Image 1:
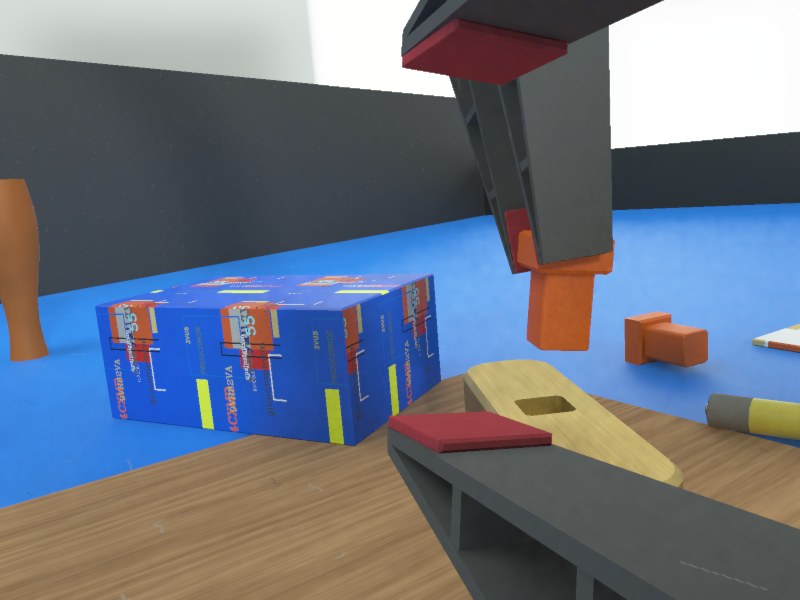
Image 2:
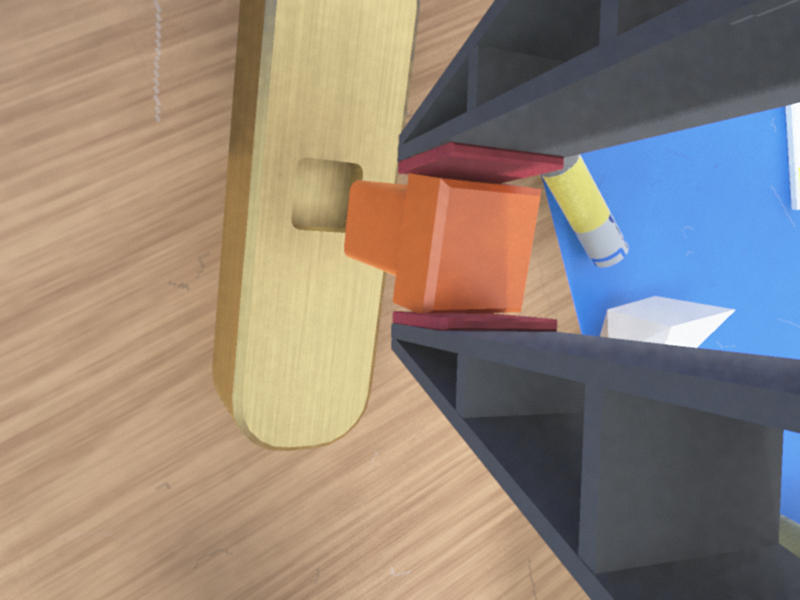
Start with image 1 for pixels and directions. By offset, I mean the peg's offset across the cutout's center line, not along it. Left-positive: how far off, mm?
-3.9 mm
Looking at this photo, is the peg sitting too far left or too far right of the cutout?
It's sitting too far right.
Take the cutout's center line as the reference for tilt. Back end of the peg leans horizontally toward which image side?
Right
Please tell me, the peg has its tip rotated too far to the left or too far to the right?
Too far to the left.
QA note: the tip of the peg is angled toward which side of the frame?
Left
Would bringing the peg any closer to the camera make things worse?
Yes
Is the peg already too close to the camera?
Yes
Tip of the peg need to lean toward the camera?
No
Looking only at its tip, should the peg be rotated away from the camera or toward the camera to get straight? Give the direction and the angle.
Away from the camera, 2°
